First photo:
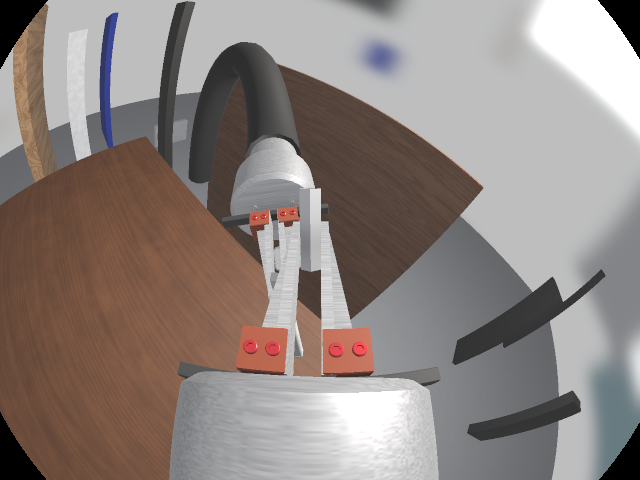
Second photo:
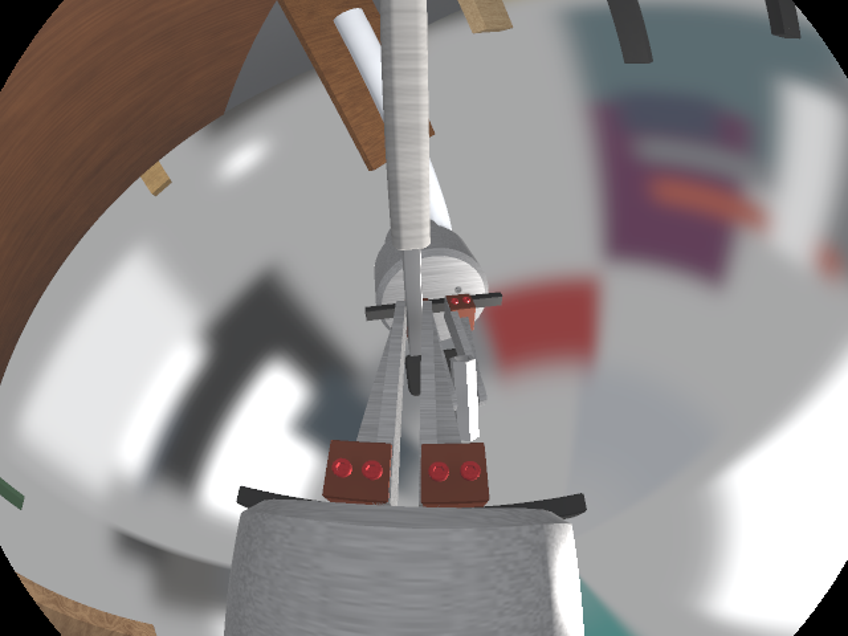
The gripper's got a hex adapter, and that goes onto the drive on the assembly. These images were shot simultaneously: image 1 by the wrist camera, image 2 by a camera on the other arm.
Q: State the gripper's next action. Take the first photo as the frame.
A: Tilt the hex adapter's tail end 6 degrees left and 29 degrees toward the camera, pivoting on its leading end. Move the hex adapter 22.5 mm left and 5.2 mm away from the camera. Then push it straight on.
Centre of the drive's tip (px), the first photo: (275, 276)
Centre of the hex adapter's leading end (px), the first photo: (311, 267)
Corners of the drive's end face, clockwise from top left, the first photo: (271, 272), (280, 272), (279, 280), (269, 280)
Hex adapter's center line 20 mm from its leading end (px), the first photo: (310, 234)
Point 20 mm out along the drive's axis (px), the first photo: (270, 255)
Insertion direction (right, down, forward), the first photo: [-0.01, 0.71, 0.71]
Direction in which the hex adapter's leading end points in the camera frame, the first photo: [0.00, 0.96, 0.26]
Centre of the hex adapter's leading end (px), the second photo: (462, 358)
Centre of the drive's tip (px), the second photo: (416, 350)
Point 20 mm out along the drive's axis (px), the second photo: (417, 378)
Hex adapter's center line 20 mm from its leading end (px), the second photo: (464, 394)
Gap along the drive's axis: 10.3 mm
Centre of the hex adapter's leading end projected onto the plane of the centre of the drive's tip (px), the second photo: (463, 343)
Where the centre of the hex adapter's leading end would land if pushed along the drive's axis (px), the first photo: (312, 277)
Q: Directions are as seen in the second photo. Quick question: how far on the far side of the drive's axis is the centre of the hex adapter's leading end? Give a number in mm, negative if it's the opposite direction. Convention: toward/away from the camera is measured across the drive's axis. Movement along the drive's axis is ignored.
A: 5.5
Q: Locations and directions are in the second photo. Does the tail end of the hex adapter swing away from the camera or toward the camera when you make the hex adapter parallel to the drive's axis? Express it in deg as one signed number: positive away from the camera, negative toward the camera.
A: 29
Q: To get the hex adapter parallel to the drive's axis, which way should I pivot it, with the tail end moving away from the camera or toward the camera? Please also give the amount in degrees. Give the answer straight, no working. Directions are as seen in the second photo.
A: Away, 29 degrees
